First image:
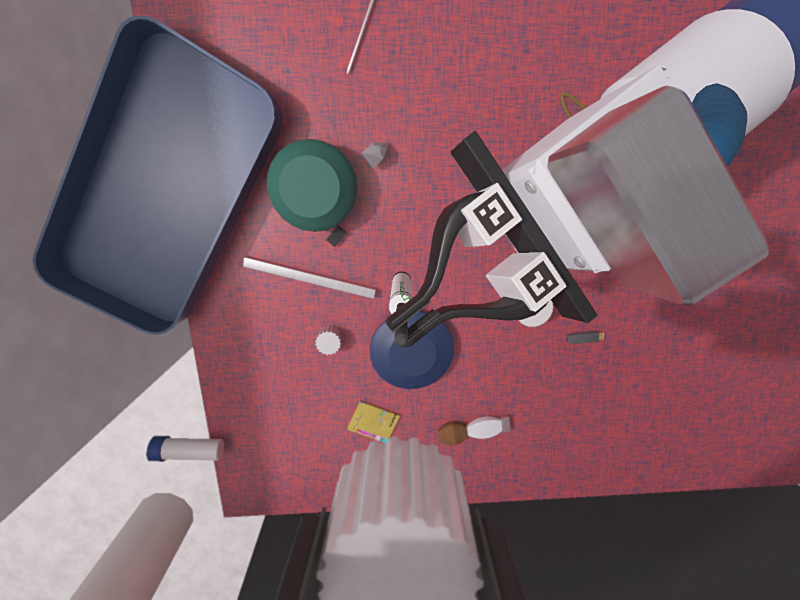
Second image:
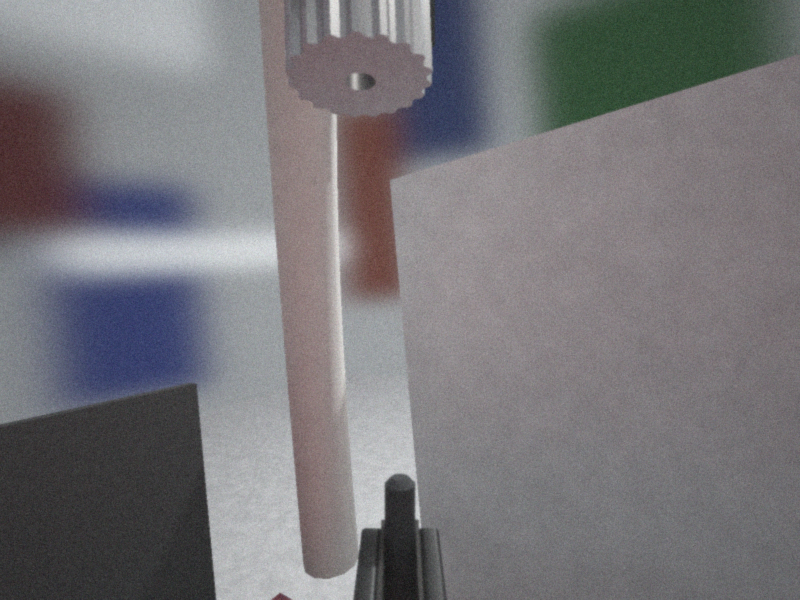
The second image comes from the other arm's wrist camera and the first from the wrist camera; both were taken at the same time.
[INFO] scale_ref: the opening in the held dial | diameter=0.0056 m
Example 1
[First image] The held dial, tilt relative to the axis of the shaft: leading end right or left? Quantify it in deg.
0 degrees
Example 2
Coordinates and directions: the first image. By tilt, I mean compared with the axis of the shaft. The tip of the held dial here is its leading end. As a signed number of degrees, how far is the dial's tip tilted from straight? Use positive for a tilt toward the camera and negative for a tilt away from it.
+3°
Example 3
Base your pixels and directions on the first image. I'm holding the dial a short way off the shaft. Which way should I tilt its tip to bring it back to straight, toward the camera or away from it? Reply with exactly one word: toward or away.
away
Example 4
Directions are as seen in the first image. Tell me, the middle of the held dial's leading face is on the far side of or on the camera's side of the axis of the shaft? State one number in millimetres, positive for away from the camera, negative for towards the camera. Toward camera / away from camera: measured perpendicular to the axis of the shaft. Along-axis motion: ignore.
9
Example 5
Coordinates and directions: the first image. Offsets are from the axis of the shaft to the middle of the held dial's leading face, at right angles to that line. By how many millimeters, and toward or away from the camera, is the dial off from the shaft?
9 mm away from the camera.
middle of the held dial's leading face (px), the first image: (400, 492)
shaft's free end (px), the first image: (401, 341)
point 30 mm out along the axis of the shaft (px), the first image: (401, 373)
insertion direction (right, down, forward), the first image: [0.01, -0.22, 0.97]
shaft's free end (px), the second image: (399, 476)
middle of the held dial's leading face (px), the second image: (360, 81)
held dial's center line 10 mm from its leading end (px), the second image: (358, 29)
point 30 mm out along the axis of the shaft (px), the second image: (399, 300)
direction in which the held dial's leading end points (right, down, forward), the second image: [0.04, 1.00, -0.03]
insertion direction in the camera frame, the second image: [0.00, 1.00, 0.00]
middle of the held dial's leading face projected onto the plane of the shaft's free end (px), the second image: (360, 463)
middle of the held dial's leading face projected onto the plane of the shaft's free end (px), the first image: (401, 364)
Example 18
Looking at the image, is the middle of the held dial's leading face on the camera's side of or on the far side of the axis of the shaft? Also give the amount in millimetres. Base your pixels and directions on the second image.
6 mm to the far side
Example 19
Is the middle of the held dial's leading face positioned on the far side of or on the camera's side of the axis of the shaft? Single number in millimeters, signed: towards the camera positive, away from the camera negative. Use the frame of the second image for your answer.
-6
